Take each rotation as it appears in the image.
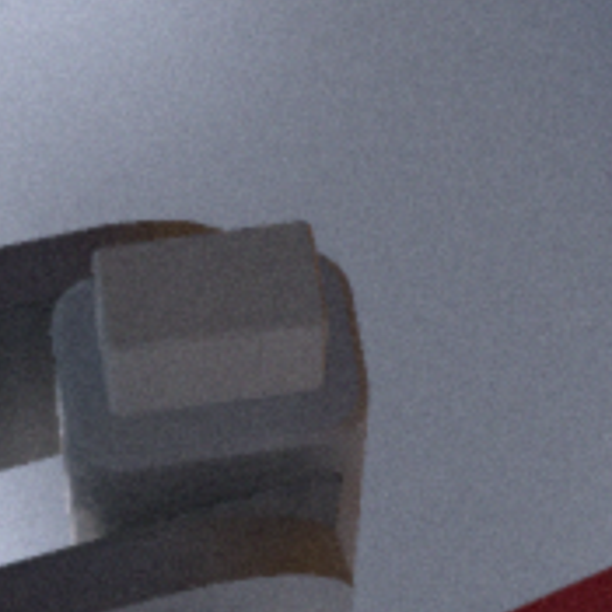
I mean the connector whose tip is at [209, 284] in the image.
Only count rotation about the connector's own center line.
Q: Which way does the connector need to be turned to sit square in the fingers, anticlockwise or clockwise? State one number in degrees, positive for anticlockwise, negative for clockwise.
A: 8.2
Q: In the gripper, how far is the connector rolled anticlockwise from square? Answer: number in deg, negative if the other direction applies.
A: -8.2
